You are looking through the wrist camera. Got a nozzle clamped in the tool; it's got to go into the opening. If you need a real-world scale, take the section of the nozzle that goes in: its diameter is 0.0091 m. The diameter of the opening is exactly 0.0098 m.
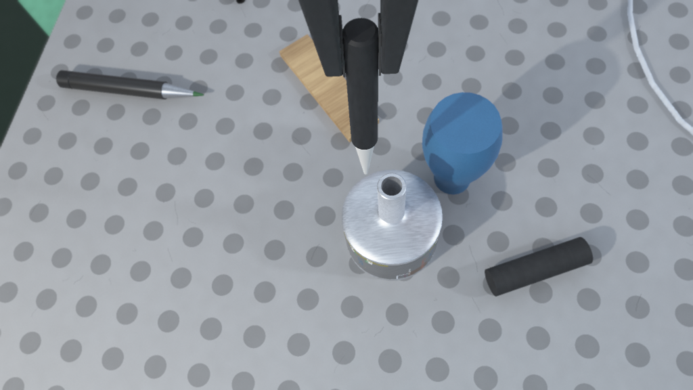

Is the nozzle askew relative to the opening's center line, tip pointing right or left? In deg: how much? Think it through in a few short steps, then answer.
Tip at [365, 172]
50 mm back along its center line: [363, 116]
If it were straight, that would be at [360, 117]
The difference has a component of 3.2 px right
At about 2.64 px/mm, that's 3.2 / 2.64 = 1.2 mm
Its upper end leans asin(1.2 / 50) = 1° that way, so its tip points left
So: left, 1°
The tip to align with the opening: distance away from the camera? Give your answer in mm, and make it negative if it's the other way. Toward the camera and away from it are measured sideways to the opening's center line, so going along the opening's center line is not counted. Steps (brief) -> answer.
Tip at [365, 172], opening at [391, 186]
Gap along the axis ≈ 3.7 mm
Pushed straight in, it lands at [366, 175]
Its miss has a component of 11.4 px away from the camera
Scale that way ≈ 1.98 px/mm
Offset = 11.4 / 1.98 = 5.8 mm
So: -5.8
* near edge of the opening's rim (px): [392, 195]
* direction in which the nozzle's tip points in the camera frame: [0.05, 0.38, 0.92]
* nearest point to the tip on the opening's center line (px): [391, 182]
